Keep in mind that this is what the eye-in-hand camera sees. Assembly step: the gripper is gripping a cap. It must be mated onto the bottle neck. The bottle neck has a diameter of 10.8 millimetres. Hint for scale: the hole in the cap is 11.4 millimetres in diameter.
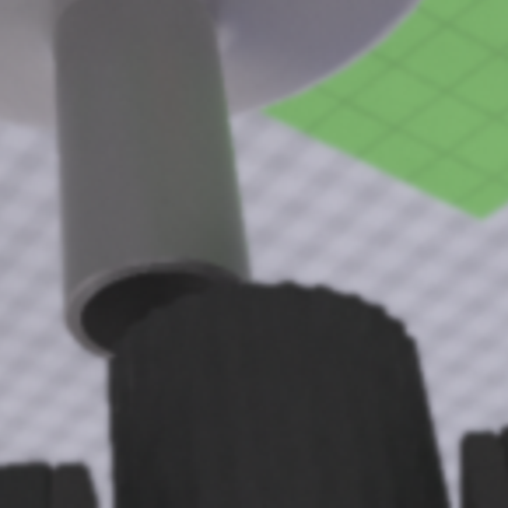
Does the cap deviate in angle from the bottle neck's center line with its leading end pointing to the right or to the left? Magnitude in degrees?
Right, 1°

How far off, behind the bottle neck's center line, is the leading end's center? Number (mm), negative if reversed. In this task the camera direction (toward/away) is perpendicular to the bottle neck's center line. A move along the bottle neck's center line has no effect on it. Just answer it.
-1
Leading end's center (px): [261, 369]
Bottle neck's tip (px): [160, 317]
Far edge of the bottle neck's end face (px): [168, 369]
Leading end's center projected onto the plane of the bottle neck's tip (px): [252, 303]
